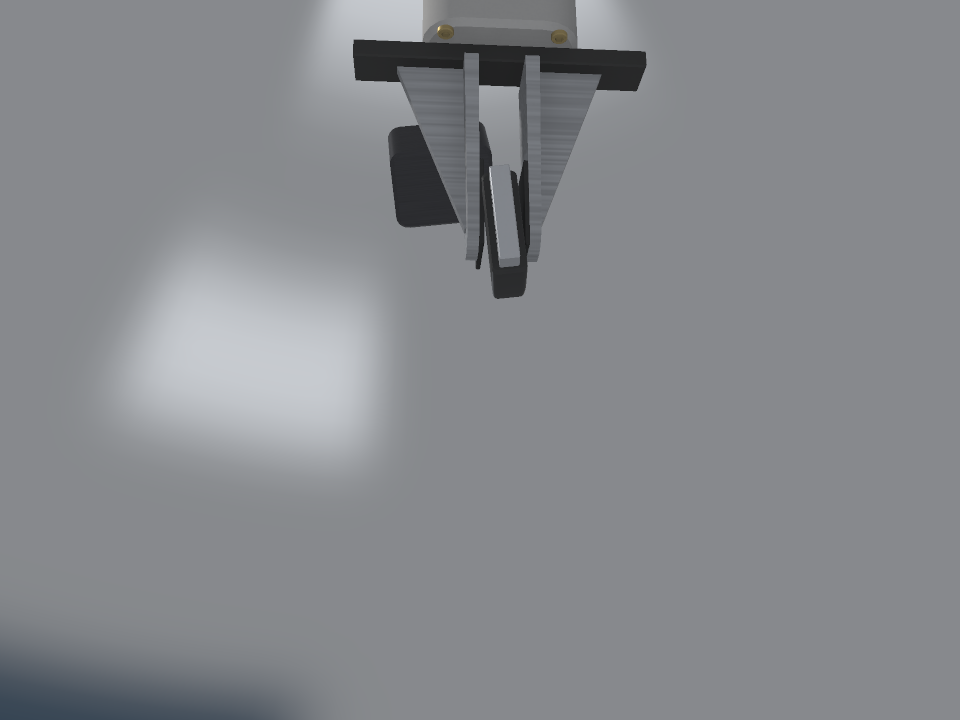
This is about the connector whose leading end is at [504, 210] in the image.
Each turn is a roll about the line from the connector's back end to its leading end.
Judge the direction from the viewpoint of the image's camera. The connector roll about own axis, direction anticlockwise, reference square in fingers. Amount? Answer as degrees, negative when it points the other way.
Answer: 6
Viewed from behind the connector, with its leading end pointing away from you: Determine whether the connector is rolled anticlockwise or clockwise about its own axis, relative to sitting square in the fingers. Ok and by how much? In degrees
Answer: clockwise, 6°
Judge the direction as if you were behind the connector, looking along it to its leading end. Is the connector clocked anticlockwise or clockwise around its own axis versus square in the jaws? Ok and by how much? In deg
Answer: clockwise, 6°
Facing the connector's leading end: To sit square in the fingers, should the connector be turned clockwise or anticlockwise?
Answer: clockwise
